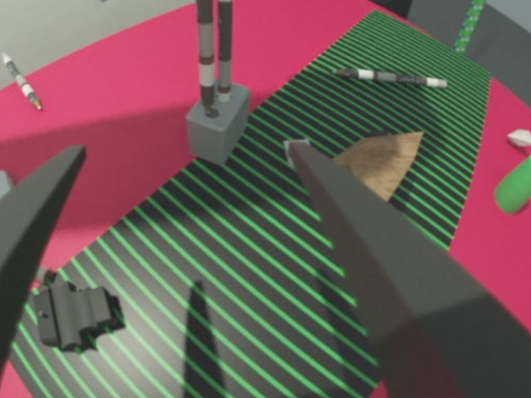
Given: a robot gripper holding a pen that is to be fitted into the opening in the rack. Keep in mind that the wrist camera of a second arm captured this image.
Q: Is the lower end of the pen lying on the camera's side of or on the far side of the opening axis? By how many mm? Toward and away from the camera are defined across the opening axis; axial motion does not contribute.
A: Camera's side, 0.7 mm

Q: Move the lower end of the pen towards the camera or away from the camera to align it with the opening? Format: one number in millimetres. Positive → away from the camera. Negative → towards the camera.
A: 0.7

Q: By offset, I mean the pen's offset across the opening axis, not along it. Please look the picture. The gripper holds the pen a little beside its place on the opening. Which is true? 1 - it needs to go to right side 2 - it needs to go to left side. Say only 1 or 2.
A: 1
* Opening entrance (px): (212,113)
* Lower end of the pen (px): (207,113)
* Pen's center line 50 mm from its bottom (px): (206,55)
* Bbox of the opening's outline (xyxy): [205, 108, 219, 118]
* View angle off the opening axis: 46 degrees
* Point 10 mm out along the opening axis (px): (212,102)
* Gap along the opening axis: 0.1 mm
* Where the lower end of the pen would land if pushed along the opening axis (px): (207,113)
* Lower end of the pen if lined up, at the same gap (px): (212,112)
